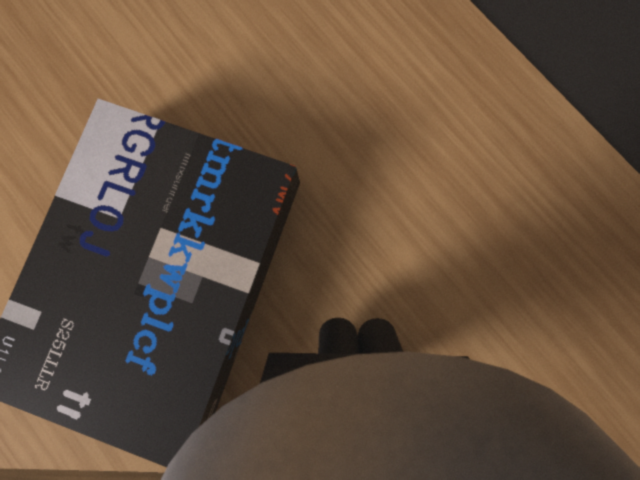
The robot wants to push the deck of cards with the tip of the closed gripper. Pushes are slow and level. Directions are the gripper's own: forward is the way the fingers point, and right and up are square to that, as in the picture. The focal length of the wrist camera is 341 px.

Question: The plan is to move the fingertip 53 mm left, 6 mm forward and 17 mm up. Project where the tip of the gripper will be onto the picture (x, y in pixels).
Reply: [189, 285]

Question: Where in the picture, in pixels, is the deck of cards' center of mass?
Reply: [152, 274]

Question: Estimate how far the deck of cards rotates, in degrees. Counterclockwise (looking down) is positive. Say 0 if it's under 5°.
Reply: 0
